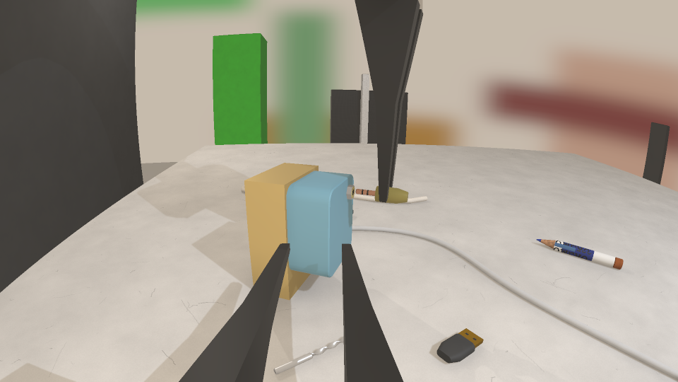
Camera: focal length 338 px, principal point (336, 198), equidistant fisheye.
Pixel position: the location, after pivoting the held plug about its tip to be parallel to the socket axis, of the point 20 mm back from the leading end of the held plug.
(385, 194)

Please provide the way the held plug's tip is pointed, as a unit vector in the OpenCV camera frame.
[-0.95, -0.11, 0.29]

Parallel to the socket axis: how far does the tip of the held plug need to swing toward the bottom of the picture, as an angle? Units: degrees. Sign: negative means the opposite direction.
0

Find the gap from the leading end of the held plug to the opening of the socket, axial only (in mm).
2

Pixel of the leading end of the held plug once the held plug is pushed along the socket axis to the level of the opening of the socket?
(353, 190)

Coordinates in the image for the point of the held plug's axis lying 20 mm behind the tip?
(385, 194)

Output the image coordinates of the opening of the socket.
(353, 192)

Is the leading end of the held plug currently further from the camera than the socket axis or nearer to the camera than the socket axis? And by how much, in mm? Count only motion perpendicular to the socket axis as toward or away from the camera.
Hard to tell from this view: somewhere between 5 mm nearer and 7 mm further. A closer look or another angle would help.

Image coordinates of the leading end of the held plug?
(356, 191)

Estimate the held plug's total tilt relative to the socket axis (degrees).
0
